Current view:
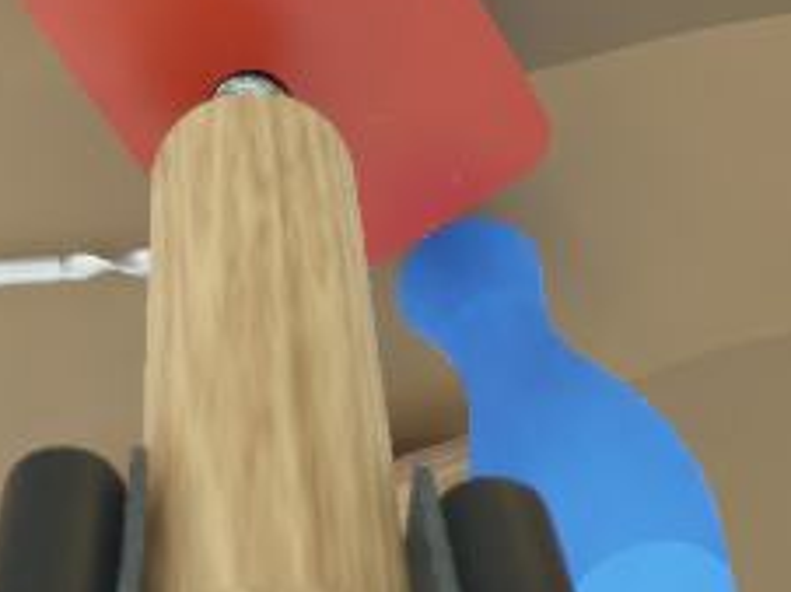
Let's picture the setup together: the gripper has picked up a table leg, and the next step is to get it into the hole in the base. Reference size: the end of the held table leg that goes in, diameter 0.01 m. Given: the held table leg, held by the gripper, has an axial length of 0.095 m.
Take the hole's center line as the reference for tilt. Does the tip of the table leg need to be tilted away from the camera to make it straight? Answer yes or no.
no
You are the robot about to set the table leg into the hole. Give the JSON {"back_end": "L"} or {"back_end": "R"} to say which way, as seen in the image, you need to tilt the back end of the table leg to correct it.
{"back_end": "R"}
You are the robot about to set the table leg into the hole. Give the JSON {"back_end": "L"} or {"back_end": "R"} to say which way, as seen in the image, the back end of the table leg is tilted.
{"back_end": "L"}
